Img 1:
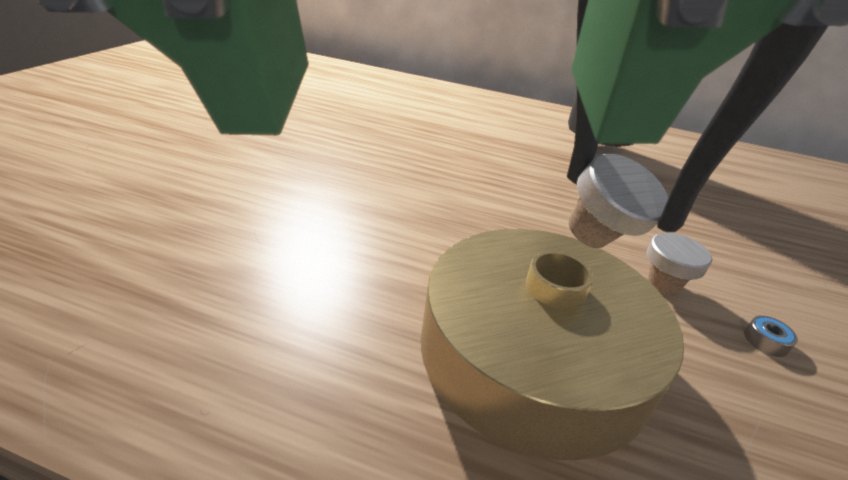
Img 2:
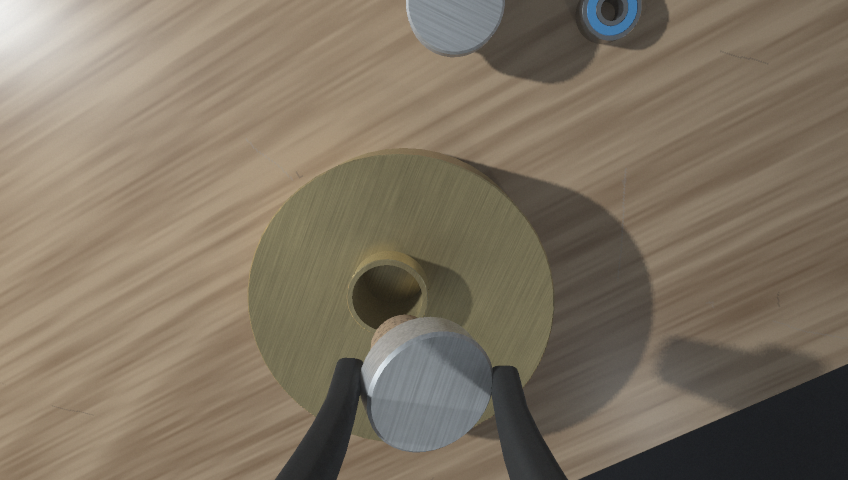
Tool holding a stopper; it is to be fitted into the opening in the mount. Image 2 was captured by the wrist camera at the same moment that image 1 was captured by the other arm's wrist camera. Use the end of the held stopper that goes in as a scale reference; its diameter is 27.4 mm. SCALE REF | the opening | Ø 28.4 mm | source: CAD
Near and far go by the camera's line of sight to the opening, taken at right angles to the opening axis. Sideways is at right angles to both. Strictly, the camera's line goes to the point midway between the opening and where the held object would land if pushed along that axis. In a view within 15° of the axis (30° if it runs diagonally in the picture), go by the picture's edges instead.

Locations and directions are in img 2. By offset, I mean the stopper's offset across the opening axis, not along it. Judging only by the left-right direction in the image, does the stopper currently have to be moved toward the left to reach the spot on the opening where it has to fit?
Yes
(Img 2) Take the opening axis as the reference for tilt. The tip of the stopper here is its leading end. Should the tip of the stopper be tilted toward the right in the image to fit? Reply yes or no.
yes
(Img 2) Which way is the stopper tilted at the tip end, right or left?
Left
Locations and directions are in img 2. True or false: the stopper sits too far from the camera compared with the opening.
True
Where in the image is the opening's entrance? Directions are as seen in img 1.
(562, 269)
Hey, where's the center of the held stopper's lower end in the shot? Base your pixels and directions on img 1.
(588, 229)
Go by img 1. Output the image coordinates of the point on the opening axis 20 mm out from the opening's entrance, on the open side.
(572, 239)
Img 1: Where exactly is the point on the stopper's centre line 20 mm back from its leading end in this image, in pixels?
(613, 203)
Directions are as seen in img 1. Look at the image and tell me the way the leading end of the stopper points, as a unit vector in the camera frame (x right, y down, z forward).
[-0.30, 0.59, 0.75]
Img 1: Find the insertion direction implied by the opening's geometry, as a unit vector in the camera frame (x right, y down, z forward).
[-0.10, 0.81, 0.57]
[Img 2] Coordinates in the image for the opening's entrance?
(387, 298)
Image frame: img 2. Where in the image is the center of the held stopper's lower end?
(401, 343)
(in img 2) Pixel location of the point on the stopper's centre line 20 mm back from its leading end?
(419, 372)
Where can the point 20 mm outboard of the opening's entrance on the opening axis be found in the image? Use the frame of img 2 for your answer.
(382, 318)
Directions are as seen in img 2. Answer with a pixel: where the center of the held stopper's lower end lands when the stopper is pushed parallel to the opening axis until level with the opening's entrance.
(406, 308)
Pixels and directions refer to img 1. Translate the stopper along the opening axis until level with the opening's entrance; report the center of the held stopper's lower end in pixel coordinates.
(570, 280)
